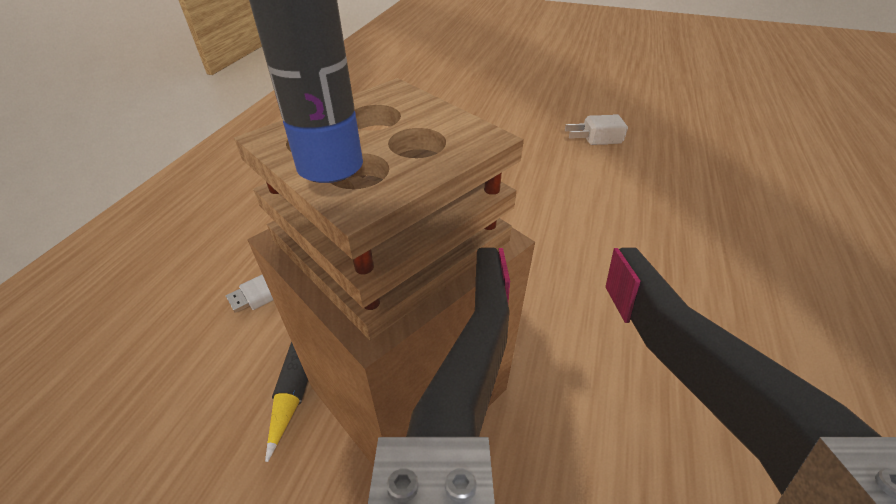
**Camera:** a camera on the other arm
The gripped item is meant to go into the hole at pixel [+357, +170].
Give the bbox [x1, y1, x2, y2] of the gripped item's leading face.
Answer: [302, 154, 358, 182]
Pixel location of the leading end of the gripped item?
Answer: [330, 167]
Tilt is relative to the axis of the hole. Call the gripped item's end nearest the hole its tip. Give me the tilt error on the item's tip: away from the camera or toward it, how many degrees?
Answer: Toward the camera, 3°
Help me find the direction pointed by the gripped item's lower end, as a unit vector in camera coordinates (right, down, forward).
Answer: [0.01, 0.75, 0.66]
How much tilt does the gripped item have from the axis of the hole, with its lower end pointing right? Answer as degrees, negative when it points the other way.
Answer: 0
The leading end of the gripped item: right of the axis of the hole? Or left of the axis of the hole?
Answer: Left
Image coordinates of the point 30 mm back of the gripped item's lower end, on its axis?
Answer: [298, 17]
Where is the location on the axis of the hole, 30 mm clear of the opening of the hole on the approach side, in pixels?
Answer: [337, 51]
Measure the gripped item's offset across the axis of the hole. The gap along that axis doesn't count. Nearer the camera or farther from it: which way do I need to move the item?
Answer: Farther from it.
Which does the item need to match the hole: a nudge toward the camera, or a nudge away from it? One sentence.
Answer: It needs a nudge away from the camera.
